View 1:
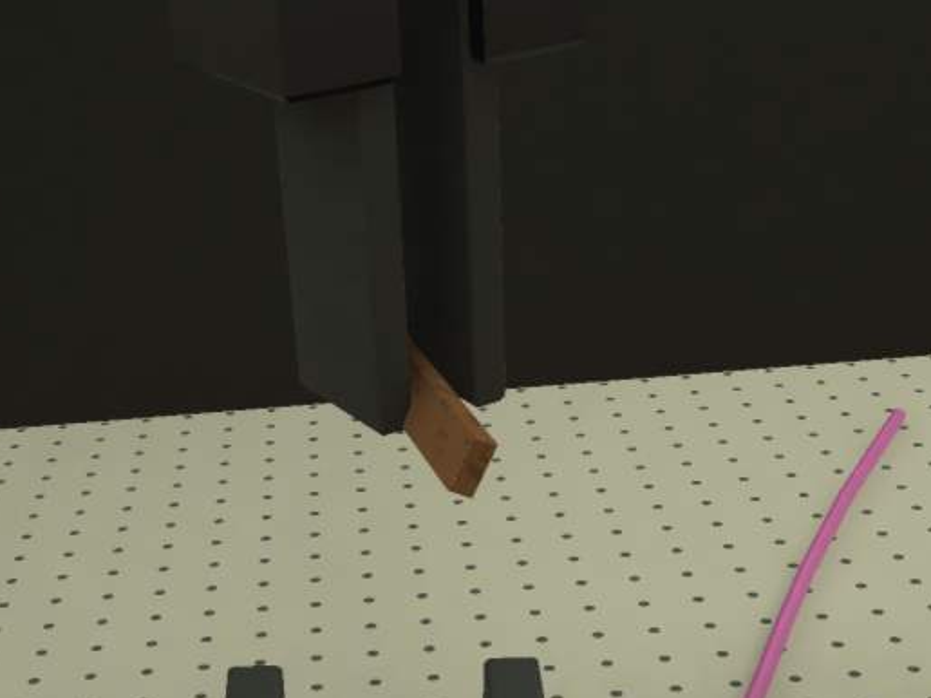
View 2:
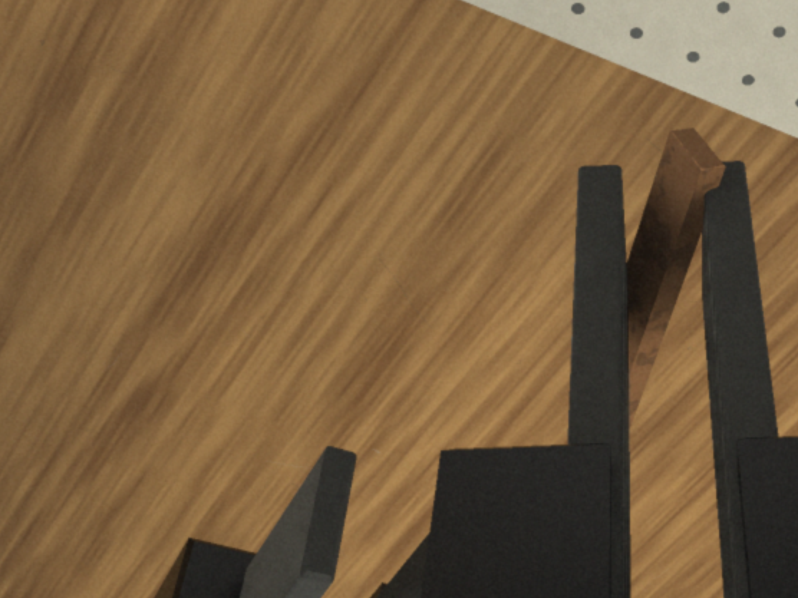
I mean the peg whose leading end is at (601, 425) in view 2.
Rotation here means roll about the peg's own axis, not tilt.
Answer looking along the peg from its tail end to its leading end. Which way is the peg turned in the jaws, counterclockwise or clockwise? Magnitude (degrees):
28° counterclockwise
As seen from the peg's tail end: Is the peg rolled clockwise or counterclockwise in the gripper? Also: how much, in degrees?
28° counterclockwise
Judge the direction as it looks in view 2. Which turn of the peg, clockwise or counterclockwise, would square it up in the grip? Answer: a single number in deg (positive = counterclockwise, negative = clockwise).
-28
